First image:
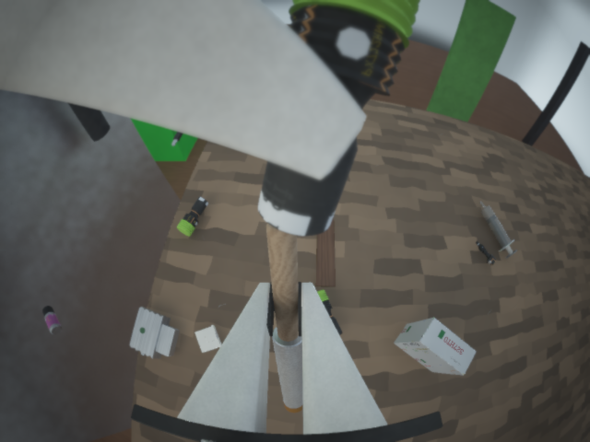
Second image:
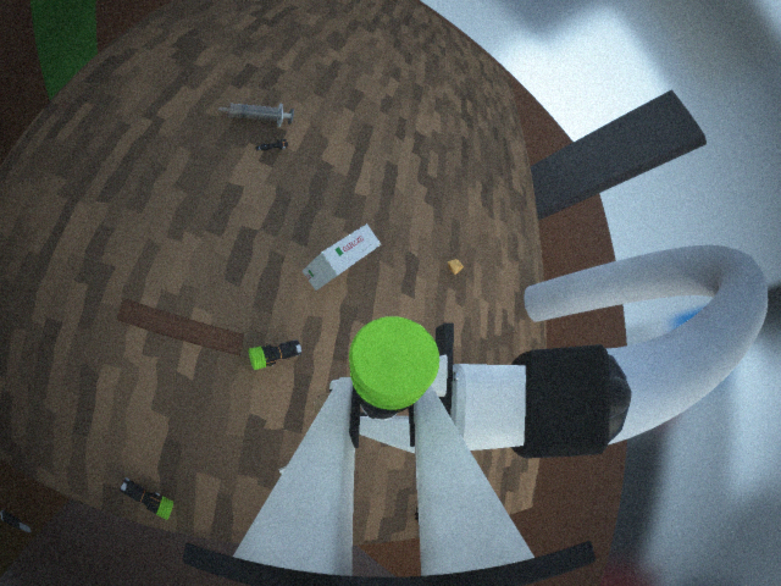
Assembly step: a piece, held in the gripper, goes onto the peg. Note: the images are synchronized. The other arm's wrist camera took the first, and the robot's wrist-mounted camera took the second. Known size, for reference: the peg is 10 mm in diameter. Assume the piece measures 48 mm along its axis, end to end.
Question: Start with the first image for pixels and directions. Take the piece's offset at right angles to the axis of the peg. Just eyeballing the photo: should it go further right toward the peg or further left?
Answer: It should go further left.
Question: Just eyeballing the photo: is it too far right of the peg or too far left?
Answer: It's too far right.
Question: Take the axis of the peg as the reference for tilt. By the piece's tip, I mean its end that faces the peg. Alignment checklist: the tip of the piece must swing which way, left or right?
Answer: right
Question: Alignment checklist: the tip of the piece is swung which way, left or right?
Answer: left
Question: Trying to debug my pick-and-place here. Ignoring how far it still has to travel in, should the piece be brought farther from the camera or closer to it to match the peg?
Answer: Farther
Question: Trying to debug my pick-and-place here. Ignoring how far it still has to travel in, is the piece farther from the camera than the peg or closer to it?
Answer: Closer
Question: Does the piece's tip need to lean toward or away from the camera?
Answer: It needs to lean toward the camera.
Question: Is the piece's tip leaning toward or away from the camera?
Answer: It's leaning away from the camera.
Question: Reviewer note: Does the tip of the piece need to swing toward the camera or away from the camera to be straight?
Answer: The tip needs to swing 8° toward the camera.
